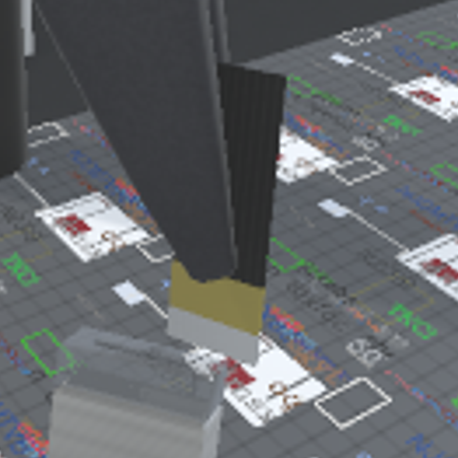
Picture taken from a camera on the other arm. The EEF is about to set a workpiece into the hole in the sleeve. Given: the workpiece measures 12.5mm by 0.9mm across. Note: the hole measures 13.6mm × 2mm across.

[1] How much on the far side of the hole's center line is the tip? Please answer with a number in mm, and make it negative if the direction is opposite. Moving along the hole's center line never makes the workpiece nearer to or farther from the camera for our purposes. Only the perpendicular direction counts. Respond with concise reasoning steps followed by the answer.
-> Tip at (211, 349), hole at (144, 353)
Gap along the axis ≈ 1.8 mm
Pushed straight in, it lands at (209, 363)
Its miss has a component of 0.6 px closer to the camera
Scale that way ≈ 3.04 px/mm
Offset = 0.6 / 3.04 = 0.2 mm
So: -0.2
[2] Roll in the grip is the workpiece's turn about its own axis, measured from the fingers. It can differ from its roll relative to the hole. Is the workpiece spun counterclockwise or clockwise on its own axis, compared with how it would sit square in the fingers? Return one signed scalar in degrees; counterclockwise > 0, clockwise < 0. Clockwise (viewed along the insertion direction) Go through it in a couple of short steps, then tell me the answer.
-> Across its tip, its midline runs from (168, 333) to (255, 365)
Square in the fingers, that would run from (160, 341) to (261, 356)
So it's rolled about 24° clockwise
So: -24
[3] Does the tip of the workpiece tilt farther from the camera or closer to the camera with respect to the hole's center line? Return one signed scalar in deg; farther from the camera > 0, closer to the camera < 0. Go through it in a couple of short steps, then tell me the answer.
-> If it were straight, the workpiece would be seen about 69° from end-on
It's seen about 63° from end-on
Its back end leans 69 - 63 = 6° closer to the camera, so its tip points farther from the camera
So: 6
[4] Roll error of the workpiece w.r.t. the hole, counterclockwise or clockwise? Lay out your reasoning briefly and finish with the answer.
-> Across its tip, its midline runs from (168, 333) to (255, 365)
Matched to the hole, that would run from (163, 337) to (260, 360)
So it's rolled about 14° clockwise
So: Clockwise
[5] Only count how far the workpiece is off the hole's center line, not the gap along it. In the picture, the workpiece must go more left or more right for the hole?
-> More left
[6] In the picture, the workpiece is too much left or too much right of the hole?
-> Too much right
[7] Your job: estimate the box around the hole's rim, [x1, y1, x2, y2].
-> [90, 338, 198, 369]
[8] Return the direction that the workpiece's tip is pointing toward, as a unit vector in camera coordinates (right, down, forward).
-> [-0.07, 0.97, 0.24]
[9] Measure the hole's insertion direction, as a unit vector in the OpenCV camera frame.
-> [-0.12, 0.98, 0.14]
